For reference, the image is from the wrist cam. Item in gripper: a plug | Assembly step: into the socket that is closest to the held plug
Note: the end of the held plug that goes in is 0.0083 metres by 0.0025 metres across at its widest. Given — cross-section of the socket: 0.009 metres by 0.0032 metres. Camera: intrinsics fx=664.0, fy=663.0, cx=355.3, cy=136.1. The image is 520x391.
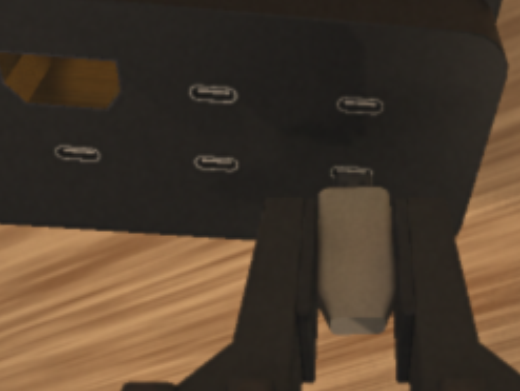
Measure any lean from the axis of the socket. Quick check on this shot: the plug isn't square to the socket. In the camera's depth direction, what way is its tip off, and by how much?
Toward the camera, 2°

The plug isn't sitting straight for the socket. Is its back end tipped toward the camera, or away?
Away

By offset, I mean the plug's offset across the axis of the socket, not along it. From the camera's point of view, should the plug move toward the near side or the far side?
Toward the far side.

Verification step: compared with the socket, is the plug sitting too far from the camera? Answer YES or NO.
NO
